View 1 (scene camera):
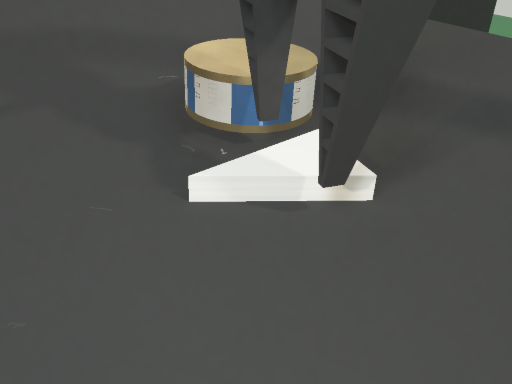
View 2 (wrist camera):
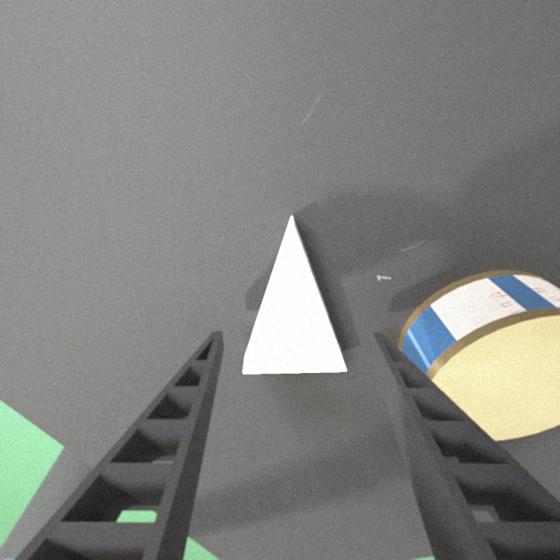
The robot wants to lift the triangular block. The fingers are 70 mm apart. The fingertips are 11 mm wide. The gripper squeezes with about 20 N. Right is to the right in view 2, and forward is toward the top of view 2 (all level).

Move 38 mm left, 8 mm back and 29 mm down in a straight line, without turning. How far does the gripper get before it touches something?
About 18 mm
